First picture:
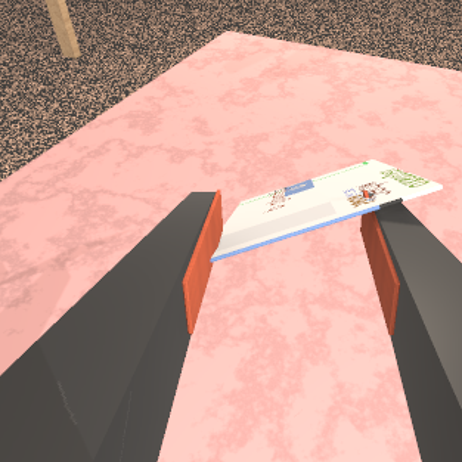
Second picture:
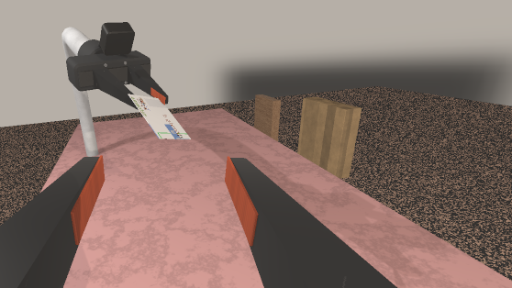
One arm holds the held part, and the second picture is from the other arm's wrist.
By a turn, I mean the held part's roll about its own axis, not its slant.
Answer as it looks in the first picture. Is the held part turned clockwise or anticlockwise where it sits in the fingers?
Anticlockwise

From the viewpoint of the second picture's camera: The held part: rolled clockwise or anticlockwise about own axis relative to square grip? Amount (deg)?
Clockwise, 19°

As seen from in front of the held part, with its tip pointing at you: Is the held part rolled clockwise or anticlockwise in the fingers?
Clockwise
